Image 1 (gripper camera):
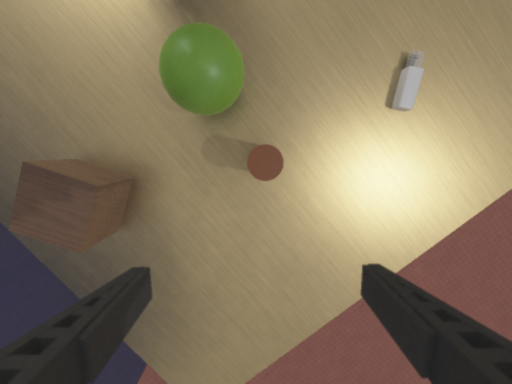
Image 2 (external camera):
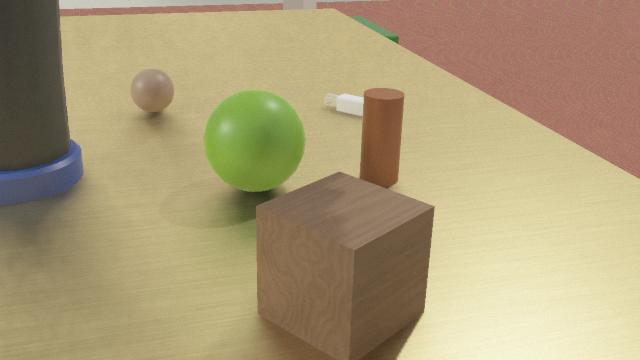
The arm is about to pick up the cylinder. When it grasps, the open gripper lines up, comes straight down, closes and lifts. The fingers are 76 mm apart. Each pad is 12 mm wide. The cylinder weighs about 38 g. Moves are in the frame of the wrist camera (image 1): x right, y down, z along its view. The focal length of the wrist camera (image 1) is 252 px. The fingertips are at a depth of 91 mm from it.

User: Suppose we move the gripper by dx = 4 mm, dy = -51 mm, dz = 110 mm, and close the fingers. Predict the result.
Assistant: It's held firmly, and lifts cleanly.

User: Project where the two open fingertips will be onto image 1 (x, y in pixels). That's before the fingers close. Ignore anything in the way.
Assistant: (213, 169) and (308, 168)

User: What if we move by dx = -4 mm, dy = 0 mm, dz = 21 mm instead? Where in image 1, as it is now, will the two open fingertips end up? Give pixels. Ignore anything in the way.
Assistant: (162, 265) and (332, 263)

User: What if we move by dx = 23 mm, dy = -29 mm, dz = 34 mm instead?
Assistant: (226, 199) and (378, 197)

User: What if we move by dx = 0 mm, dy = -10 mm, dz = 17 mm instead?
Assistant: (167, 244) and (344, 242)
